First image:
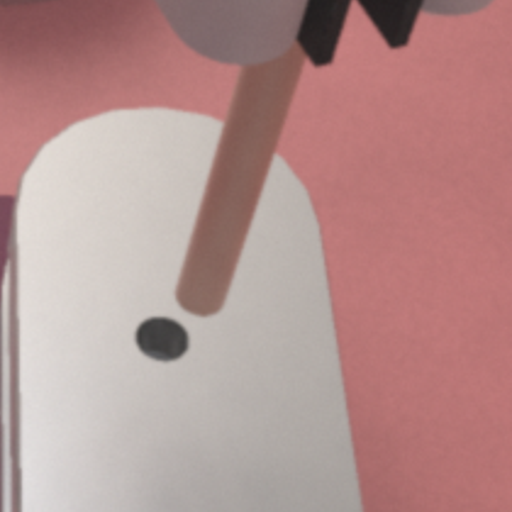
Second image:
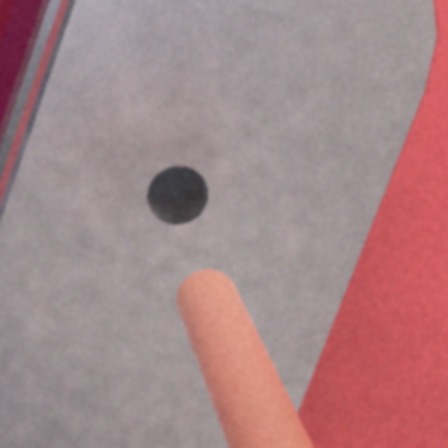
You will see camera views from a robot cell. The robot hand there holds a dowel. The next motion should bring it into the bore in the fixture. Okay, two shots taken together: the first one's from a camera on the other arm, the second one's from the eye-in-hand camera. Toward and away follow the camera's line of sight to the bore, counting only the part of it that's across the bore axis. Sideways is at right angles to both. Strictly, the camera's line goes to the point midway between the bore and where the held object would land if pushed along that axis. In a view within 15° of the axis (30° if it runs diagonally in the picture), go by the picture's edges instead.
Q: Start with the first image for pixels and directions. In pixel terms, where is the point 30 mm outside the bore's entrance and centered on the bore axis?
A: [223, 100]
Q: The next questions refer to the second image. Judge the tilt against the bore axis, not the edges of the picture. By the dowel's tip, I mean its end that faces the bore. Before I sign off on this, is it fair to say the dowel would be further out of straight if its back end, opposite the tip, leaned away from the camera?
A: Yes
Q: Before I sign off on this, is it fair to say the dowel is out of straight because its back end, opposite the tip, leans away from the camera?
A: Yes
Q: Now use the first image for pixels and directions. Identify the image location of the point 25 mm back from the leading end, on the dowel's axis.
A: [264, 89]
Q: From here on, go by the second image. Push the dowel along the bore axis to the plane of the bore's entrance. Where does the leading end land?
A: [179, 237]
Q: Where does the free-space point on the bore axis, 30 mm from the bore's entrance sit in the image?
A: [279, 403]
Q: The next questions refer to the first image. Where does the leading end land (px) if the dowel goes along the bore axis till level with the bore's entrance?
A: [179, 370]
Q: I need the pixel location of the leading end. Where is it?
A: [199, 296]
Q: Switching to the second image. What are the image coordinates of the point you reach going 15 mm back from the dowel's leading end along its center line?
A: [259, 423]
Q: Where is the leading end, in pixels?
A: [205, 296]
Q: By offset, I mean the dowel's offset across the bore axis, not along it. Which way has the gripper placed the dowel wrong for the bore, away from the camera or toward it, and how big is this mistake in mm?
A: Away from the camera, 3.2 mm.
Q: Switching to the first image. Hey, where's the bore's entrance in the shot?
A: [162, 338]
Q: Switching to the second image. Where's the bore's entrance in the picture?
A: [177, 195]
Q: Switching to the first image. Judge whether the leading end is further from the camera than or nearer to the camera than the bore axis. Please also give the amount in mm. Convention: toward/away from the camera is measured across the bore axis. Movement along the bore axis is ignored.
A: nearer, 2.7 mm
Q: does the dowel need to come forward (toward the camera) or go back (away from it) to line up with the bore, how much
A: back, 2.7 mm
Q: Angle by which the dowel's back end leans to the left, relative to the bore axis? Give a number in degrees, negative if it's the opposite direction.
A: -1
